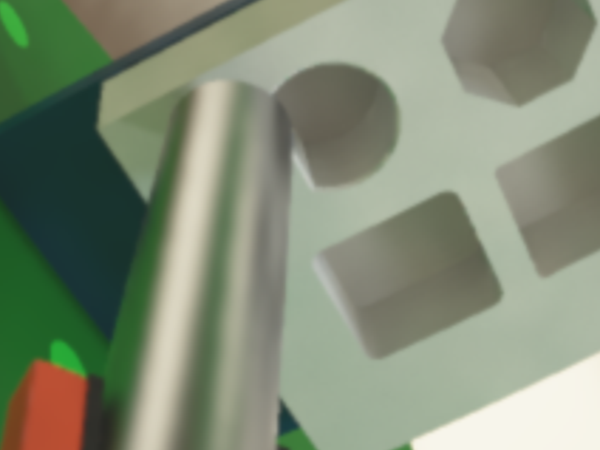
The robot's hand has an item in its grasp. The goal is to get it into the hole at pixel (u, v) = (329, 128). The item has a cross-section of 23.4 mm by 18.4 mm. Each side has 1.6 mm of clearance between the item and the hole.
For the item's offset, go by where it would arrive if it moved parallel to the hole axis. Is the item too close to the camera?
Yes.
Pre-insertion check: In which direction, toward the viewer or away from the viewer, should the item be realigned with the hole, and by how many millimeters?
Away from the viewer, 6.3 mm
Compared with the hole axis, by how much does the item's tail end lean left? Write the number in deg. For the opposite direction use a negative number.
8.9
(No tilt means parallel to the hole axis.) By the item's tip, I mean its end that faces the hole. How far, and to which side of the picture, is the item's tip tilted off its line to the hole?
8.9° to the right
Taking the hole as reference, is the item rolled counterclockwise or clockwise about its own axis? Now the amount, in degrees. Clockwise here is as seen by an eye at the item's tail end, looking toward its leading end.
counterclockwise, 32.4°
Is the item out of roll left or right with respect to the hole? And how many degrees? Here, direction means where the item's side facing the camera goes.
left, 32.4°
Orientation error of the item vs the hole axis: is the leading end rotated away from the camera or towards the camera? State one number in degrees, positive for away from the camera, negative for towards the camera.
-2.5
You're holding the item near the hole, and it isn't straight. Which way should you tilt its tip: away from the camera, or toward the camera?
away
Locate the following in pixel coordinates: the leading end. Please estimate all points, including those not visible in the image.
[230, 133]
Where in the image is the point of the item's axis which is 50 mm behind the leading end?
[203, 312]
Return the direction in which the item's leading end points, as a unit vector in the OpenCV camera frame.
[0.12, -0.51, 0.85]
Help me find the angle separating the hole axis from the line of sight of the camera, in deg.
28.1°
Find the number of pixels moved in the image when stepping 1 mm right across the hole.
5.2
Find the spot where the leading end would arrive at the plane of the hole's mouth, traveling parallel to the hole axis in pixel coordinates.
[229, 122]
